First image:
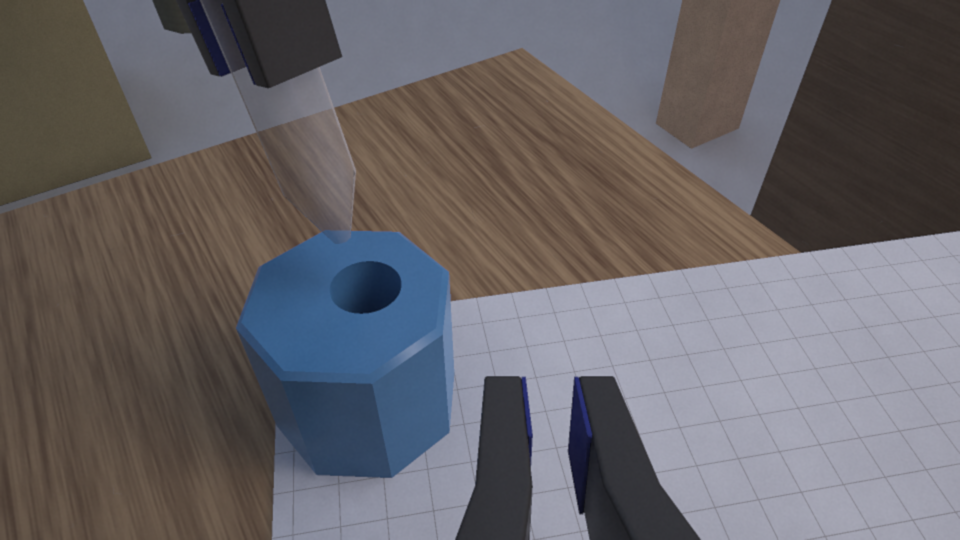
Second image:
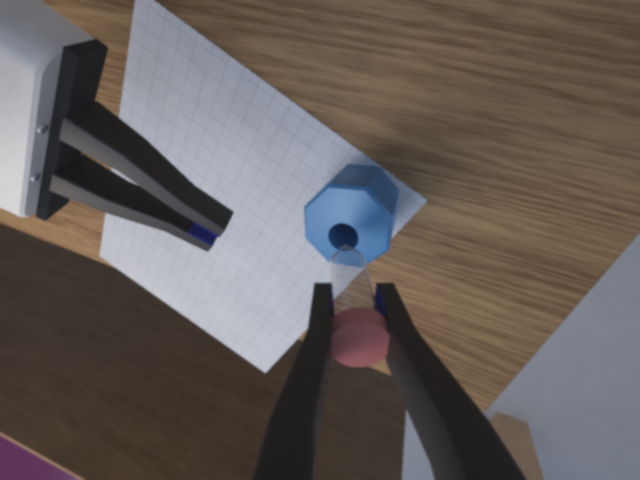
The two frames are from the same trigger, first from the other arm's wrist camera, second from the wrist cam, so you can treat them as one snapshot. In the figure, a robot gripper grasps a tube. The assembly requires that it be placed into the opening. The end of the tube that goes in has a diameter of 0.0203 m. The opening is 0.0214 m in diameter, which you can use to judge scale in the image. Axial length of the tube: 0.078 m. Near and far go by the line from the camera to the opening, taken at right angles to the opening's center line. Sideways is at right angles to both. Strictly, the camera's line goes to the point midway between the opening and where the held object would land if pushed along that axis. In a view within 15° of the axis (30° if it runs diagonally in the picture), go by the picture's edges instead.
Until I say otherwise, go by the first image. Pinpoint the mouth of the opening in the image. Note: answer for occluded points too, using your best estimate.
(365, 286)

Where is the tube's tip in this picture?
(341, 239)

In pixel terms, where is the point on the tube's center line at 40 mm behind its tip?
(289, 104)

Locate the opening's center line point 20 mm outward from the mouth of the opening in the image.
(356, 237)

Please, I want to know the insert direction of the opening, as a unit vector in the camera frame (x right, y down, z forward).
[0.01, 0.69, 0.73]

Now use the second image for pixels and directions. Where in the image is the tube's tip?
(345, 248)

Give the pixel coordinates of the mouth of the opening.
(343, 237)

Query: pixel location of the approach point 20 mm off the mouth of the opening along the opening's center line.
(335, 251)

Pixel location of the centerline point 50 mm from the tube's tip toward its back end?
(353, 300)

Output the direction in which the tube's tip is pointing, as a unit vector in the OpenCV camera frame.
[0.00, -0.47, 0.88]

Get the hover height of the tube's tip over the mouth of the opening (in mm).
16.8 mm

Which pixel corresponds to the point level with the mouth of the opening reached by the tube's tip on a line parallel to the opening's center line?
(350, 236)

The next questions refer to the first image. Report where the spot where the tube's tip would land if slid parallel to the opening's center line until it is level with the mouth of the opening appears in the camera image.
(350, 280)

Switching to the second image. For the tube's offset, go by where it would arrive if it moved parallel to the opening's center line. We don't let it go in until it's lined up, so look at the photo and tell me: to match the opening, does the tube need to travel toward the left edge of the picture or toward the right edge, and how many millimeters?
Toward the left edge, 4.2 mm

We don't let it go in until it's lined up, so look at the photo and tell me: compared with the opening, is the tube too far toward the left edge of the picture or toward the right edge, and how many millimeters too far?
Toward the right edge, 4.2 mm

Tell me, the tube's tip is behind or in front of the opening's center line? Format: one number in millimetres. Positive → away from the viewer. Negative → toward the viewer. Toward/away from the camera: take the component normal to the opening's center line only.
-3.7

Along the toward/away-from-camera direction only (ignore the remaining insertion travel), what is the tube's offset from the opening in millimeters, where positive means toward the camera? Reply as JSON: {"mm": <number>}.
{"mm": 3.7}

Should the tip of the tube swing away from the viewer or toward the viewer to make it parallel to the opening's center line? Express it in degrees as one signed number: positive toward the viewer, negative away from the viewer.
+7

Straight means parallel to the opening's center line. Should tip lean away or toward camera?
toward

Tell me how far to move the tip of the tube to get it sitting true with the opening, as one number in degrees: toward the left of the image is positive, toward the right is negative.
-16°

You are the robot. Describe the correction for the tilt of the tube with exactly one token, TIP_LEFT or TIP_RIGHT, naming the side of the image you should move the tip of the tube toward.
TIP_RIGHT

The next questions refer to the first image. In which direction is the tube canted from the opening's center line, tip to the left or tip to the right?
Right

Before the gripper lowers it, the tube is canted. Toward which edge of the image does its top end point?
Left

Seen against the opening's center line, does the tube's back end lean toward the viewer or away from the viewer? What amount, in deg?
Away, 16°

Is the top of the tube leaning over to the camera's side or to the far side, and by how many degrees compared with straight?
To the far side, 16 degrees.
